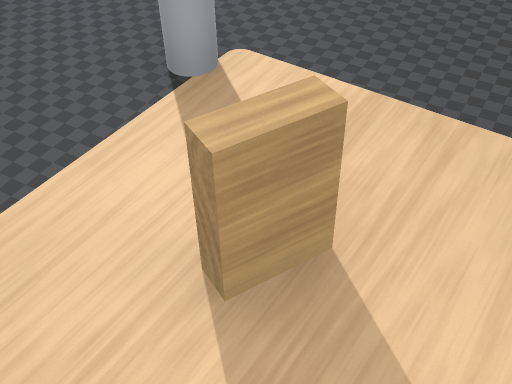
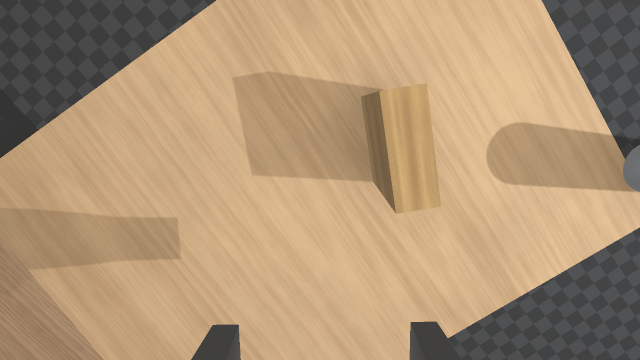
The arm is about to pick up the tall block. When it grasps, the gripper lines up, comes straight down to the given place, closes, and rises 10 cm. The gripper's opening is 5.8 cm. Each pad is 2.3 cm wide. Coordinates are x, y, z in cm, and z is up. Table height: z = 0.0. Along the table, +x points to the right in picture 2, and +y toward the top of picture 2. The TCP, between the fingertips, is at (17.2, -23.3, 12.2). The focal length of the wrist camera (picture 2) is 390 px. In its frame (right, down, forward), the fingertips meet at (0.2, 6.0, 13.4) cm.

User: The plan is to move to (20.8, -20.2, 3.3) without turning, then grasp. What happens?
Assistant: It's held firmly, and lifts cleanly.

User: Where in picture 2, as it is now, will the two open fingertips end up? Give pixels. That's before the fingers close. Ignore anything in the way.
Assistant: (336, 204) and (441, 202)

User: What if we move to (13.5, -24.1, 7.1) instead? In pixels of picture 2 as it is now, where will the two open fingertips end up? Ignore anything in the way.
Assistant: (184, 303) and (306, 301)

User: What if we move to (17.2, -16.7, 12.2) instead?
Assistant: (232, 164) and (418, 161)

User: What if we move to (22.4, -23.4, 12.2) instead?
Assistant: (391, 356) and (560, 353)

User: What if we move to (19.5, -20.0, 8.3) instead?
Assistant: (310, 227) and (447, 225)

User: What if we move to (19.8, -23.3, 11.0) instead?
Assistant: (315, 334) and (471, 332)

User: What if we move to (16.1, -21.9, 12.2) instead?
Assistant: (207, 318) and (380, 315)

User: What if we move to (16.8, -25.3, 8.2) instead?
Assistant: (250, 338) and (378, 336)

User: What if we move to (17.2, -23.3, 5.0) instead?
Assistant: (268, 269) and (379, 268)
